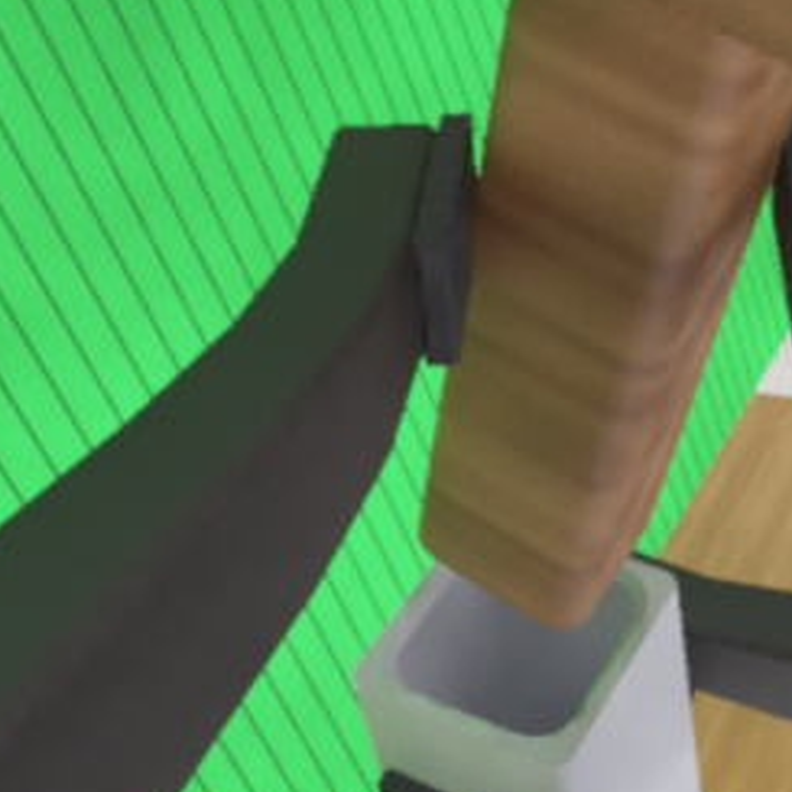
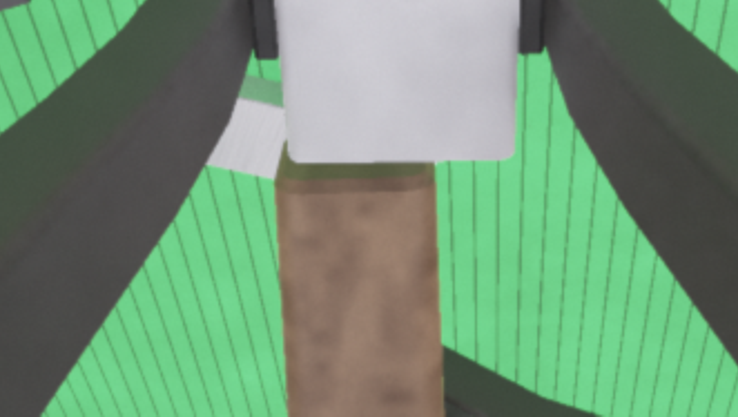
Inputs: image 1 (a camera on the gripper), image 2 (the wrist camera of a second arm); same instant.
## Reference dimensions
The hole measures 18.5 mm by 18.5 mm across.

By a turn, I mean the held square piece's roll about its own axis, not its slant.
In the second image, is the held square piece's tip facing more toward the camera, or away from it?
Toward
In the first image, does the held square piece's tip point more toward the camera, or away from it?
Away
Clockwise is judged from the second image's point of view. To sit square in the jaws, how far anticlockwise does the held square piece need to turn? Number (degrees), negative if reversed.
-29
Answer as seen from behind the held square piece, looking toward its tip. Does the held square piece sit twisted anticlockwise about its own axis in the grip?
No
